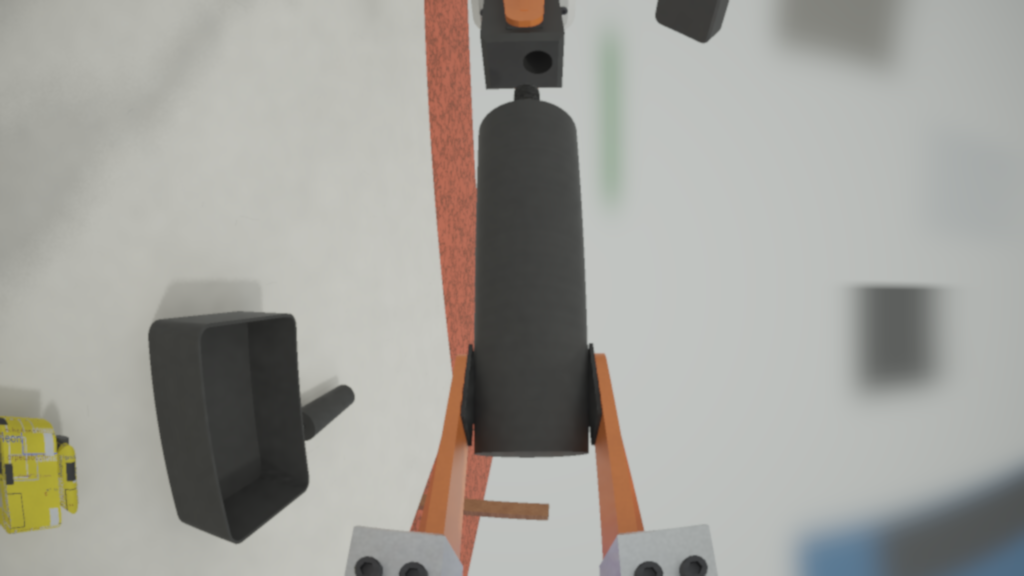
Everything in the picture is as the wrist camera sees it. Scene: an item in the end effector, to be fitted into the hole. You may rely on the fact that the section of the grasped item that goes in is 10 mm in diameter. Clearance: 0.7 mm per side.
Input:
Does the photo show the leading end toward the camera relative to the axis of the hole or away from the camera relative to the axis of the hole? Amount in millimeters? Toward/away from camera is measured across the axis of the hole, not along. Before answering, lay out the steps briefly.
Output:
Leading end at [526, 92], hole at [537, 62]
Gap along the axis ≈ 11.6 mm
Pushed straight in, it lands at [526, 74]
Its miss has a component of 11.9 px away from the camera
Scale that way ≈ 2.01 px/mm
Offset = 11.9 / 2.01 = 5.9 mm
Answer: Away, 5.9 mm

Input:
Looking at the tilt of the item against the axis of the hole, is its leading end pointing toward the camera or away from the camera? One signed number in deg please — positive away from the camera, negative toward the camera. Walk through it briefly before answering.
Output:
Leading end at [526, 92]
50 mm back along its center line: [528, 197]
If it were straight, that would be at [529, 196]
The difference has a component of 1.3 px away from the camera
At about 1.98 px/mm, that's 1.3 / 1.98 = 0.7 mm
Its rear end leans asin(0.7 / 50) = 1° that way, so its leading end points toward the camera
Answer: -1

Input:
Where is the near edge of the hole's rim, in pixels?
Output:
[537, 50]

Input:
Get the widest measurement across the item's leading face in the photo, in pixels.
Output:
25 px

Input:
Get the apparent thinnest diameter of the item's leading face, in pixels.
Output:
19 px

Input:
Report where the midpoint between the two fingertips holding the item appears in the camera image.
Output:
[530, 361]

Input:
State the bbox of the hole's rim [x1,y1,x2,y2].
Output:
[522, 50, 552, 73]

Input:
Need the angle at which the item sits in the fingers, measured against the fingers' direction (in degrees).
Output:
24 deg

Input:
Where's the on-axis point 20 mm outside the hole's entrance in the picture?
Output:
[539, 94]
